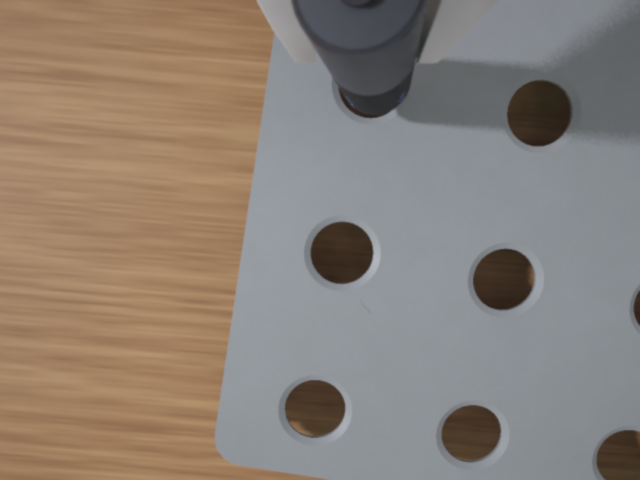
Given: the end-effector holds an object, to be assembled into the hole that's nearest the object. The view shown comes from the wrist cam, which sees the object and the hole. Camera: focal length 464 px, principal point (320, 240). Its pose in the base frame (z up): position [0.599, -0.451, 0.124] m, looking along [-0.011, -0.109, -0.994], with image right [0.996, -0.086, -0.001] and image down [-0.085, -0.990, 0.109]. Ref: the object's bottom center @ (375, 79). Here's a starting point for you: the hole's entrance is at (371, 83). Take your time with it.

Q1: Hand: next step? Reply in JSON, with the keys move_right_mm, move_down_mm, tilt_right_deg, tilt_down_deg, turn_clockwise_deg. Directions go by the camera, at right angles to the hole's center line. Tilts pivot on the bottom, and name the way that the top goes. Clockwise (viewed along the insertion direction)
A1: {"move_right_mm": 0.1, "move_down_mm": -1.1, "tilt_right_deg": 9, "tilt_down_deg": -2, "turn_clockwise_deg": 0}
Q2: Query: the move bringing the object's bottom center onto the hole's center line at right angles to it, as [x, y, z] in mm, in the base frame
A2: [0.2, 1.1, 0.0]
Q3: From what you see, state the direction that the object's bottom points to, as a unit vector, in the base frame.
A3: [0.15, 0.02, -0.99]
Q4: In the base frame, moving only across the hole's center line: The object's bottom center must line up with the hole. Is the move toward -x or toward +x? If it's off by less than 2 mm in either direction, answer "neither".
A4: neither
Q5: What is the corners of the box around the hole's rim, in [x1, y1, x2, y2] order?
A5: [338, 49, 404, 117]
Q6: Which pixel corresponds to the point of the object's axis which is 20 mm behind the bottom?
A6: (371, 55)
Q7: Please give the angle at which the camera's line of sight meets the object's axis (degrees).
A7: 11
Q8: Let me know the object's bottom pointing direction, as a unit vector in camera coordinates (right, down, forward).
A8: [0.15, -0.14, 0.98]
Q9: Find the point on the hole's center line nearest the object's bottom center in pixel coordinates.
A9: (376, 74)
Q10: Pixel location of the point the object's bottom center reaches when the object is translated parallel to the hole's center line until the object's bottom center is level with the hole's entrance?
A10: (371, 89)
